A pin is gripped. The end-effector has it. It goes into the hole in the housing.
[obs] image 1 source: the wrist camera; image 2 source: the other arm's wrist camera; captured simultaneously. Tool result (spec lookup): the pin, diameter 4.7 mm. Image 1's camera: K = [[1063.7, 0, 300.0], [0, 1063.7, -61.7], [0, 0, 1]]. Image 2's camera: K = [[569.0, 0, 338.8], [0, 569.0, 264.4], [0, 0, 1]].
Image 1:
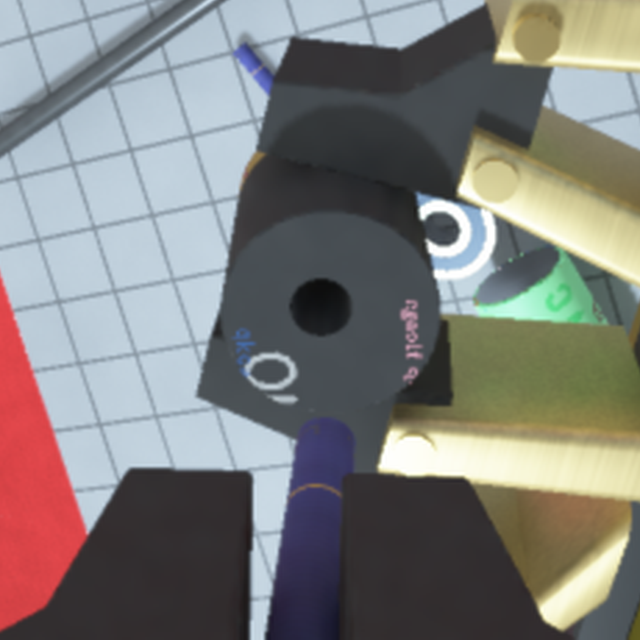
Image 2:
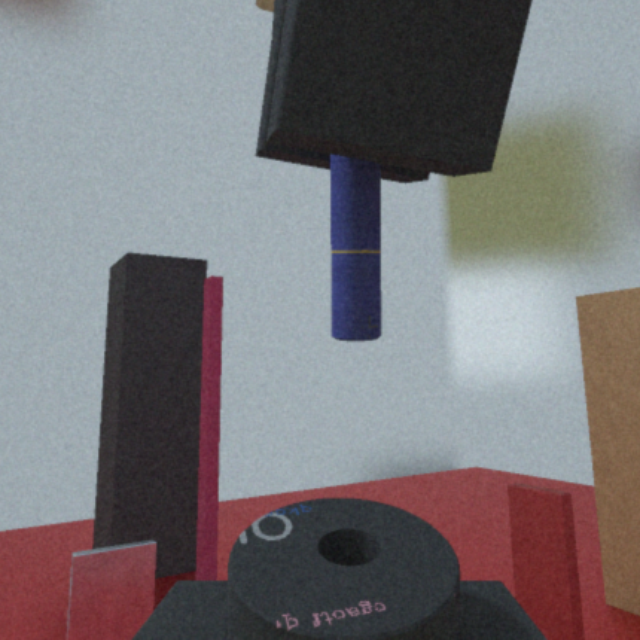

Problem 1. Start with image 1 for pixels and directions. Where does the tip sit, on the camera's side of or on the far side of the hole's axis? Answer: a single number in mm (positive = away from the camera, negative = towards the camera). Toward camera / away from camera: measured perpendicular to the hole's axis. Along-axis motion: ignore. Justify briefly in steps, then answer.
Image 1: tip at [326, 441], hole at [321, 307]
Image 2: tip at [356, 338], hole at [349, 546]
Let g be the gap along the axis, d the offset away from image 1's camera, and s the offset to the right in image 1
s ≈ 0.2 mm
In image 1 it looks 9.9 mm out along the axis: 0.49 g + 0.87 d = 9.9
In image 2 it looks 17.3 mm out along the axis: 0.85 g - 0.15 d - 0.5 s = 17.3
Solving: g = 20.4 mm, d = -0.1 mm
Answer: -0.1
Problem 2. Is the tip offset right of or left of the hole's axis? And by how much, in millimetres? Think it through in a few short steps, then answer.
Tip at [326, 441], hole at [321, 307]
Gap along the axis ≈ 20.4 mm
Pushed straight in, it lands at [323, 306]
Its miss has a component of 2.5 px right
Scale that way ≈ 10.34 px/mm
Offset = 2.5 / 10.34 = 0.2 mm
Answer: right, 0.2 mm
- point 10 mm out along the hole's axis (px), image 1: [322, 366]
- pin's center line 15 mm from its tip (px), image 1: [308, 593]
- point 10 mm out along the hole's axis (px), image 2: [351, 446]
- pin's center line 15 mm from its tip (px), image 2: [355, 176]
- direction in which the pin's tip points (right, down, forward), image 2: [0.01, 1.00, 0.01]
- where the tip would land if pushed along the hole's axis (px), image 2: [350, 547]
